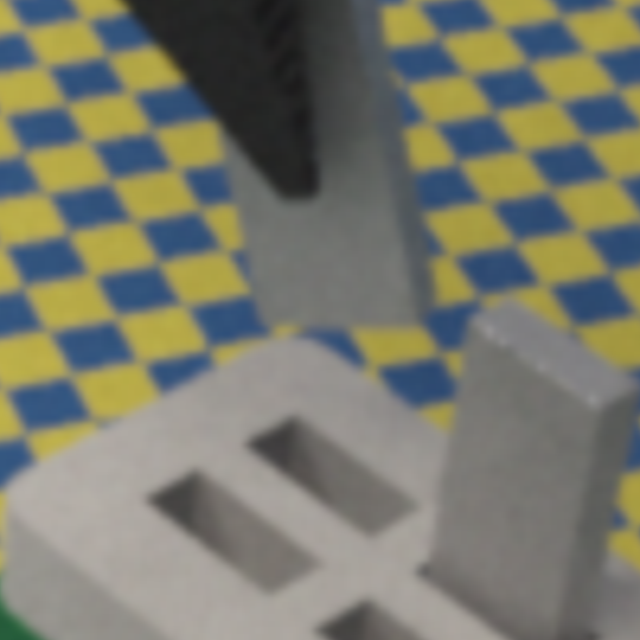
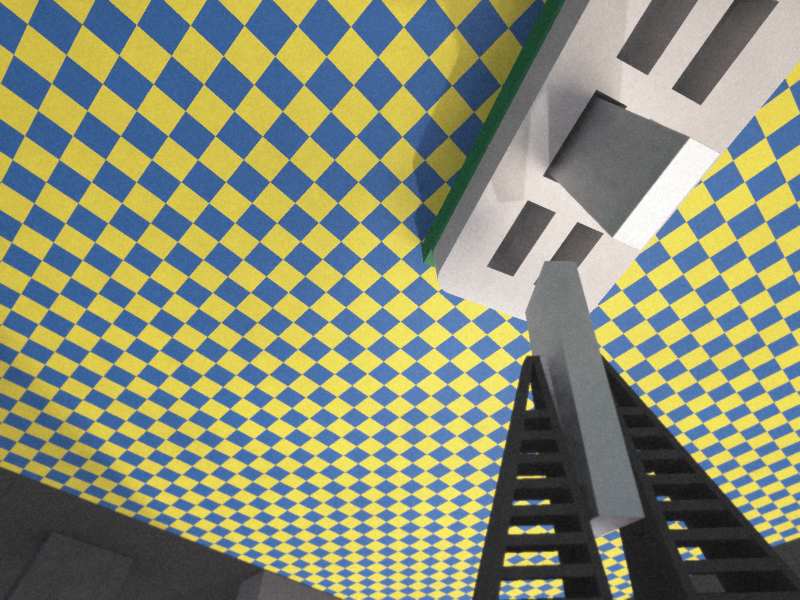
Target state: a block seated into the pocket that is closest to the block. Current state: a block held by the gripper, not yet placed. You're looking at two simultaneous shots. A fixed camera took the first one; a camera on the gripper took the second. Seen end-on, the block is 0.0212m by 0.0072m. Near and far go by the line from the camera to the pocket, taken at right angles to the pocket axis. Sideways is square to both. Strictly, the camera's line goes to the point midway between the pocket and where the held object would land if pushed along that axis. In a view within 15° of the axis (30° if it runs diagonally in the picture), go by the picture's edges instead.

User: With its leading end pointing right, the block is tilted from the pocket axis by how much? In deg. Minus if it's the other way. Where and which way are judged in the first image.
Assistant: 17

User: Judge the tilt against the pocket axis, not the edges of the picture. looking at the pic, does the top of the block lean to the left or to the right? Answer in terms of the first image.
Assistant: left

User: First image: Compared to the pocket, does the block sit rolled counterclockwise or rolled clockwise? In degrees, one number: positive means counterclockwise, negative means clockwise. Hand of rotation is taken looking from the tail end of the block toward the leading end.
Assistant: 24

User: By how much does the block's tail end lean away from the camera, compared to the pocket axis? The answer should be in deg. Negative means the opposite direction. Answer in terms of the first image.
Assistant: 9

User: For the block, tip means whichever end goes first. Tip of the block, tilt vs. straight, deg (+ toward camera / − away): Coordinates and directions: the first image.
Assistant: 9°

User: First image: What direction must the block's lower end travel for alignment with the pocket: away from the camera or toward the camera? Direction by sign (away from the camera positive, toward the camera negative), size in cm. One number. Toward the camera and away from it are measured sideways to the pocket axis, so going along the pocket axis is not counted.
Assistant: 0.0
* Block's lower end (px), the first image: x=350, y=314
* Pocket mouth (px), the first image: x=331, y=475
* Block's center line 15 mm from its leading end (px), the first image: x=327, y=207
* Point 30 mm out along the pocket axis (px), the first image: x=355, y=292
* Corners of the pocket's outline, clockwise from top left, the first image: x=240, y=444, x=295, y=413, x=424, y=507, x=369, y=539
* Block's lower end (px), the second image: x=548, y=288
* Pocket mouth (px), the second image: x=520, y=240
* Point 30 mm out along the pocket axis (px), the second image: x=550, y=294
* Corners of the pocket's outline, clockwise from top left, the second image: x=527, y=200, x=556, y=212, x=513, y=276, x=486, y=266
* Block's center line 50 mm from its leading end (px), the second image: x=592, y=500
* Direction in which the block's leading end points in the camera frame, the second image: [0.04, -0.81, 0.59]
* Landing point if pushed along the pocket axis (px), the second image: x=521, y=241
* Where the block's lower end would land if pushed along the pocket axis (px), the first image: x=328, y=476

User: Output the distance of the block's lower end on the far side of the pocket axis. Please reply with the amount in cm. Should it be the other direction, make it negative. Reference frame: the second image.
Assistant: 0.0
